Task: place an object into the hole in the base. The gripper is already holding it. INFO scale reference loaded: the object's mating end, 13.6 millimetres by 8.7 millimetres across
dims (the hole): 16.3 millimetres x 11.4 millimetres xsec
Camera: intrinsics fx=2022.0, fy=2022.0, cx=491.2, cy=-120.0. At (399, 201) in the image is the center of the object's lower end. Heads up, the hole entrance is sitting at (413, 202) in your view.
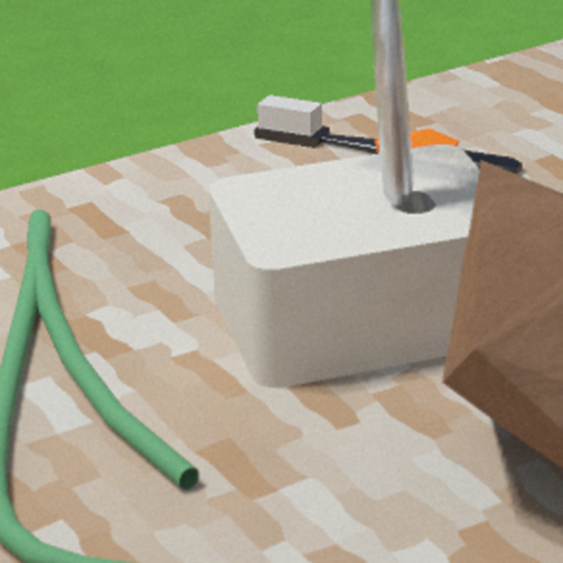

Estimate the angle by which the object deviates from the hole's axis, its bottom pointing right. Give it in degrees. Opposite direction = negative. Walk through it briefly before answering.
Bottom at (399, 201)
50 mm back along its center line: (387, 34)
If it were straight, that would be at (395, 39)
The difference has a component of 8.1 px left
At about 3.52 px/mm, that's 8.1 / 3.52 = 2.3 mm
Its back end leans asin(2.3 / 50) = 3° that way, so its bottom points right
Answer: +3
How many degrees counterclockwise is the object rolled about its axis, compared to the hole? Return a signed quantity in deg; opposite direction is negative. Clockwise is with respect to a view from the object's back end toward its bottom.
-23
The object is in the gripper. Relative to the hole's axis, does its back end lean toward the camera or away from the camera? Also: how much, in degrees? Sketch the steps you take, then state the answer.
If it were straight, the object would be seen about 65° from end-on
It's seen about 71° from end-on
Its back end leans 71 - 65 = 6° away from the camera, so its bottom points toward the camera
Answer: 6° away
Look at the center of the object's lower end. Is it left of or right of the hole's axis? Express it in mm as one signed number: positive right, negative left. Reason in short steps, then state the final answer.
Bottom at (399, 201), hole at (413, 202)
Gap along the axis ≈ 0.6 mm
Pushed straight in, it lands at (399, 202)
Its miss has a component of 13.8 px left
Scale that way ≈ 3.45 px/mm
Offset = 13.8 / 3.45 = 4.0 mm
Answer: -4.0
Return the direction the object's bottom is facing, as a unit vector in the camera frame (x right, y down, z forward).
[0.06, 0.98, 0.17]
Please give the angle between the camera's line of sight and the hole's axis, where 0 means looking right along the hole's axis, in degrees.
65
